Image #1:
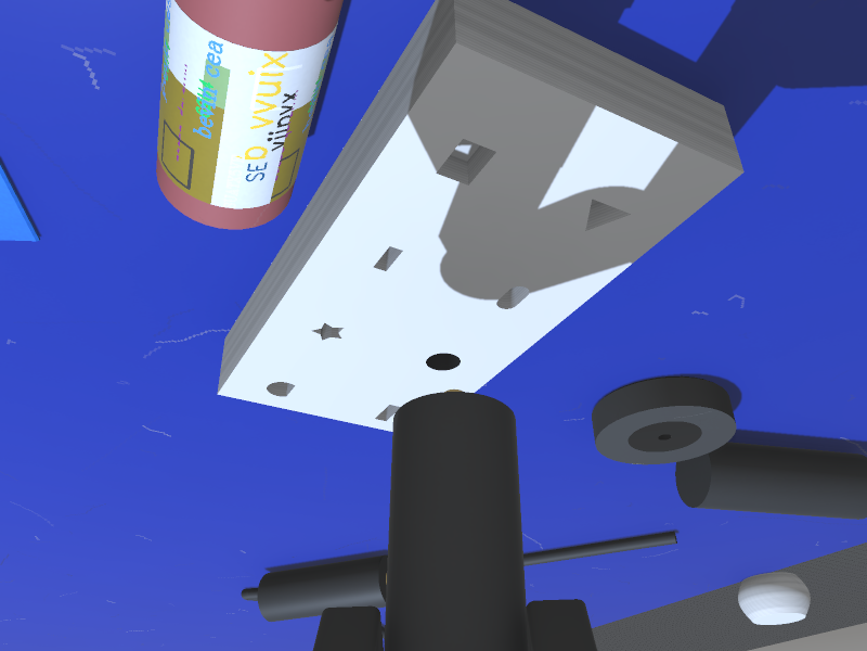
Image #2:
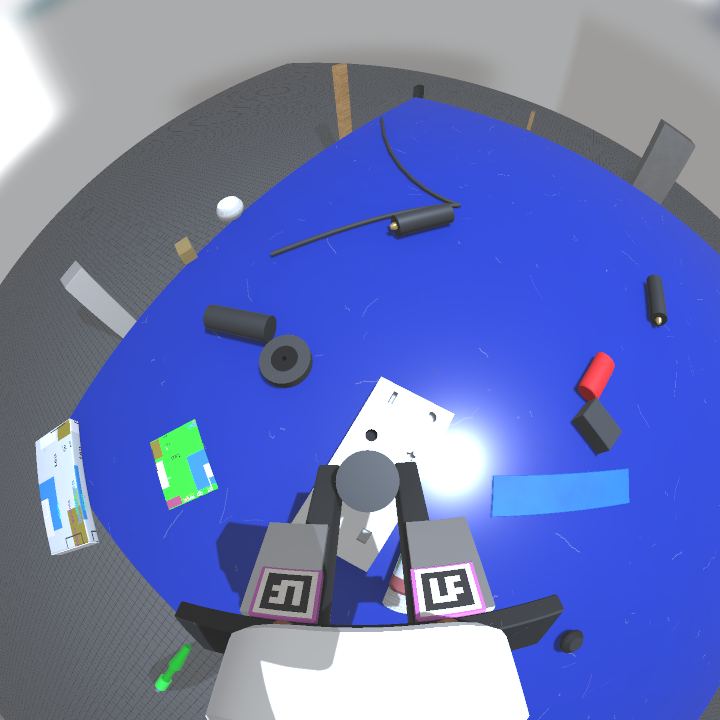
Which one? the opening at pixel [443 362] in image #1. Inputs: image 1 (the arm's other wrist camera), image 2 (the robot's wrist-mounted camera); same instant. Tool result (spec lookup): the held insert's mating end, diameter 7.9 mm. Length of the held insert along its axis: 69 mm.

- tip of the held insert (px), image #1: [454, 394]
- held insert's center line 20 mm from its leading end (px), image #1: [454, 495]
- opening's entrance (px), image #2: [371, 435]
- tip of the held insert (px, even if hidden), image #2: [367, 482]
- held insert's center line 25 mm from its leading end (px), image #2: [367, 482]
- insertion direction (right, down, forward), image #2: [0.05, 0.42, 0.91]
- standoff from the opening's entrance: 0.0264 m
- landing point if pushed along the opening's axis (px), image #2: [368, 484]
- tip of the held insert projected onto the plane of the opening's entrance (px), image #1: [449, 280]

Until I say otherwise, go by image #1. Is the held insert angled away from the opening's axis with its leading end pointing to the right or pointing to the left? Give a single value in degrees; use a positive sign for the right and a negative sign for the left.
1.5

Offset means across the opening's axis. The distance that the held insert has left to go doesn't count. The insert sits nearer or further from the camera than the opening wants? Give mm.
Nearer, 32.9 mm.

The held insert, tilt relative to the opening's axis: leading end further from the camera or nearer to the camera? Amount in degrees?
2.1 deg further

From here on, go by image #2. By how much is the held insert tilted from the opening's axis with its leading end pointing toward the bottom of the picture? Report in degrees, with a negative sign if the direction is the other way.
-2.1
